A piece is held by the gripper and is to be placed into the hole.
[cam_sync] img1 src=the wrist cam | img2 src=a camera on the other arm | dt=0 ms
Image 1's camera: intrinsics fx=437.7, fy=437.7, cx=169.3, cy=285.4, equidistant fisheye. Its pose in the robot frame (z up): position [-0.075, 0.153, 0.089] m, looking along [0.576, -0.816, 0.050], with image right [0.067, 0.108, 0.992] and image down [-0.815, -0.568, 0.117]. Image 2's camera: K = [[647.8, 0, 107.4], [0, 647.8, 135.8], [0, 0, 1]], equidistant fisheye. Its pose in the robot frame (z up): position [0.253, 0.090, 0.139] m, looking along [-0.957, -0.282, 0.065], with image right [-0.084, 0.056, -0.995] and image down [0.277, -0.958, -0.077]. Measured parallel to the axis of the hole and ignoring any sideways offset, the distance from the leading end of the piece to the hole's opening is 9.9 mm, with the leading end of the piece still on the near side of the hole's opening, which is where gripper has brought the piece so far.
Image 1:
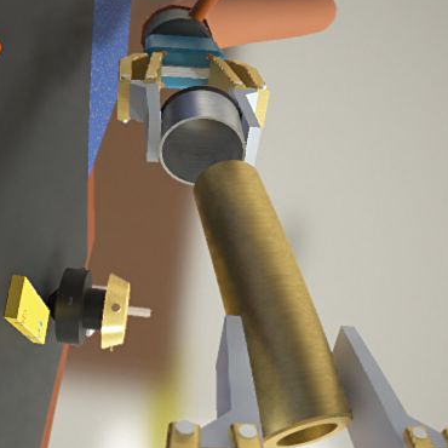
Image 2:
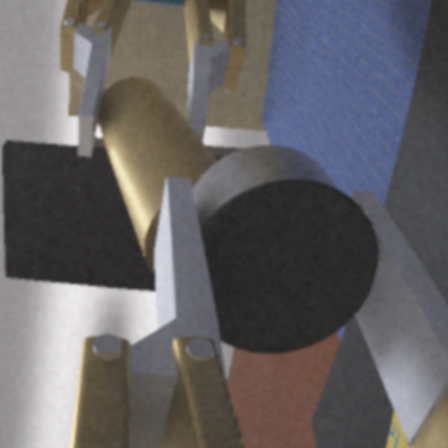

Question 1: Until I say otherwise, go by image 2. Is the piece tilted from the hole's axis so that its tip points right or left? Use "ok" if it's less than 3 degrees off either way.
Right

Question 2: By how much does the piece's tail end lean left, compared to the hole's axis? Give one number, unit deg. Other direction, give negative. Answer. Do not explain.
8.4

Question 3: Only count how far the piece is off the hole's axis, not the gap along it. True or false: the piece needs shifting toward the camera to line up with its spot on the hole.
True

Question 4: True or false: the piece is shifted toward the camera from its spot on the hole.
False

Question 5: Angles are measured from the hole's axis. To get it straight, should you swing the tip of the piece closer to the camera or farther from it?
closer

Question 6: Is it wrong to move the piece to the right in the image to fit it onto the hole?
No

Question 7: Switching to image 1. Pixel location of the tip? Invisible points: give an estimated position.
[227, 187]

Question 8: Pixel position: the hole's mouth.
[202, 153]

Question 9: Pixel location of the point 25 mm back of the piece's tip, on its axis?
[240, 223]

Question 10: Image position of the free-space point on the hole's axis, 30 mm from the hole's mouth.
[205, 193]

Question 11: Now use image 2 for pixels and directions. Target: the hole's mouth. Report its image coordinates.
[262, 220]

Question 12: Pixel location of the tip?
[203, 240]

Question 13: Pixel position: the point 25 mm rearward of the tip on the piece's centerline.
[183, 203]

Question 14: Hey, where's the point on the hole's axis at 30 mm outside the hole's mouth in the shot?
[244, 178]

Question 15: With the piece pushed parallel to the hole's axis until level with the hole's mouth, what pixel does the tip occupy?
[206, 257]

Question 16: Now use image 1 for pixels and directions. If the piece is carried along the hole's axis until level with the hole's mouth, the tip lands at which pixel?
[225, 174]
